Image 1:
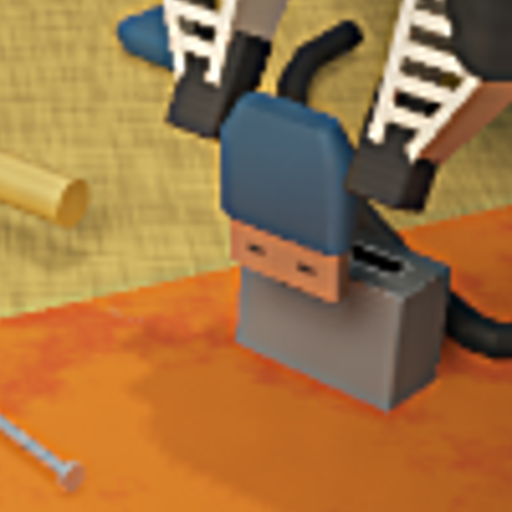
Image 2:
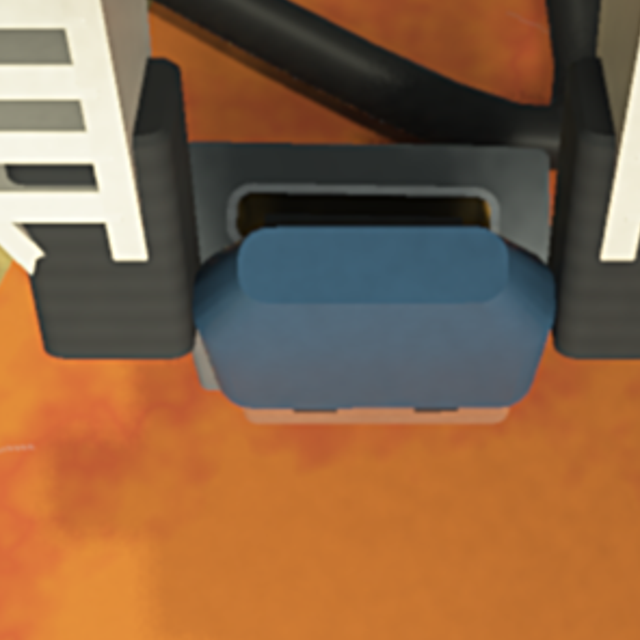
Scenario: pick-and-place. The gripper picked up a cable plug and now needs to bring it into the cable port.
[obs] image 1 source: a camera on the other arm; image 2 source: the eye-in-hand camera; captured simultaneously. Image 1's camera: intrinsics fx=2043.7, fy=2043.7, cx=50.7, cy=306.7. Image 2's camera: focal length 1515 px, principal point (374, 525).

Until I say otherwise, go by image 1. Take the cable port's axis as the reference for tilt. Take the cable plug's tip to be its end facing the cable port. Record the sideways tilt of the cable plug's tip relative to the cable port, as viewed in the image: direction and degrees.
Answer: Right, 4°
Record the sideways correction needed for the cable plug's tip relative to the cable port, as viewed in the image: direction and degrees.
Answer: Left, 4°
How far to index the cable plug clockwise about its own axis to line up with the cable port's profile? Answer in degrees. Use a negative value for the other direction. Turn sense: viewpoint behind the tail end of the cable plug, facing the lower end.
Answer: 1
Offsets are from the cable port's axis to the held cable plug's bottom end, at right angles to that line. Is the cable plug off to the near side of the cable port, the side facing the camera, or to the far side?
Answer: near
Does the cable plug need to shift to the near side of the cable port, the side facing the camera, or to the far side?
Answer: far
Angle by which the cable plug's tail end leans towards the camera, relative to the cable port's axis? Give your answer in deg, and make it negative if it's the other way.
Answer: 5
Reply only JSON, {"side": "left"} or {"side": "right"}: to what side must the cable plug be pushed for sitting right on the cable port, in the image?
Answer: {"side": "right"}
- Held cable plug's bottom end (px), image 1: (288, 275)
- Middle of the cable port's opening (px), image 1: (346, 248)
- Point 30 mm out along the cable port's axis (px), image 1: (362, 84)
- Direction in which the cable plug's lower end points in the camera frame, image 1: [0.06, 0.83, 0.56]
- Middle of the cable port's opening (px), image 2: (363, 217)
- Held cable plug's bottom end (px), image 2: (375, 399)
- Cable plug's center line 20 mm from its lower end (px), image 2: (374, 319)
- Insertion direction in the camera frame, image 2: [0.00, 0.30, 0.95]
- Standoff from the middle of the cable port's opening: 2 mm
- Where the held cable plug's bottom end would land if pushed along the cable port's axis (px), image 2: (375, 409)
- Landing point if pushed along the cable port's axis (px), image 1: (287, 289)
